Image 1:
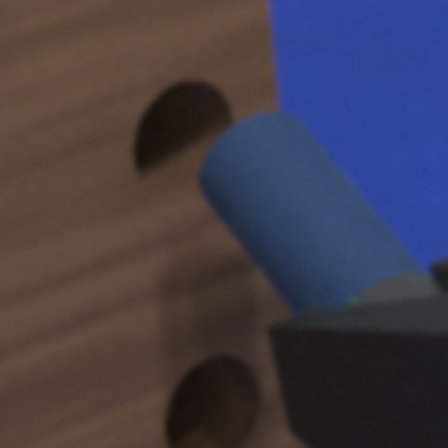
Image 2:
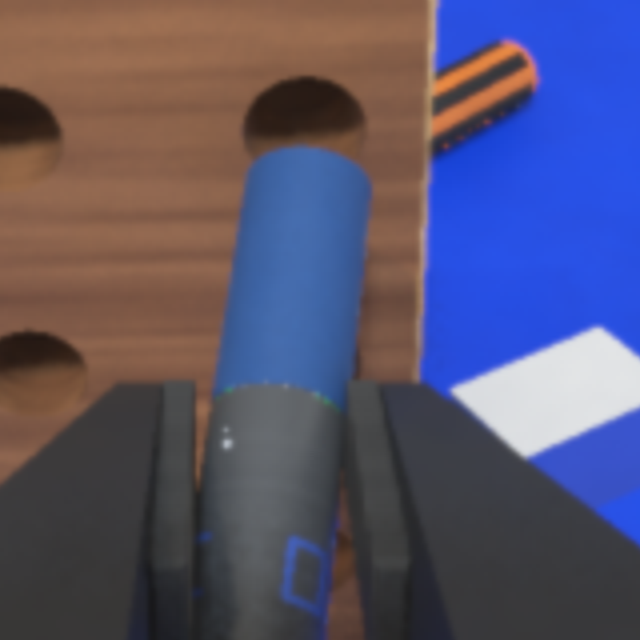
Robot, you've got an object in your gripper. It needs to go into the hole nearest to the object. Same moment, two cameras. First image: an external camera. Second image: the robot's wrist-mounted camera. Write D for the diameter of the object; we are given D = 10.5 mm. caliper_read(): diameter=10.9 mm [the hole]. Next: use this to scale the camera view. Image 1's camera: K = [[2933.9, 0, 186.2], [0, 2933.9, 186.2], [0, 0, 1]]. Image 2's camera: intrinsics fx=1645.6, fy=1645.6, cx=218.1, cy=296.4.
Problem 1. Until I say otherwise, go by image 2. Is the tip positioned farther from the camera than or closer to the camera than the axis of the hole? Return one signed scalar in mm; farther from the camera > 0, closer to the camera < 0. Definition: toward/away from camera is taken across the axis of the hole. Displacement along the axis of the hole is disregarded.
-1
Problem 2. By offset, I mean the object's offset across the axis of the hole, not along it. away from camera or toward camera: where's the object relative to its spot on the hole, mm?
toward camera, 1 mm
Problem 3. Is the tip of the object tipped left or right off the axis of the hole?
right
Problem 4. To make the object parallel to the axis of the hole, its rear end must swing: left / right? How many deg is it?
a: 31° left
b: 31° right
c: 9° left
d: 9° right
d
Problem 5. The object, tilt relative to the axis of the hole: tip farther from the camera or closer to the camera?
closer
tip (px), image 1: [250, 158]
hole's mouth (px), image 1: [184, 140]
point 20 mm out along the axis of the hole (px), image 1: [326, 199]
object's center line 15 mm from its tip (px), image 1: [338, 268]
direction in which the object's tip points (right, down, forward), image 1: [-0.47, -0.60, 0.65]
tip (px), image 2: [308, 182]
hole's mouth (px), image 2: [304, 131]
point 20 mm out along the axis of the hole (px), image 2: [314, 262]
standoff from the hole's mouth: 10 mm
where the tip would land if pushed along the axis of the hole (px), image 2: [304, 122]
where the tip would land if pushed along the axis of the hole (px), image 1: [182, 130]
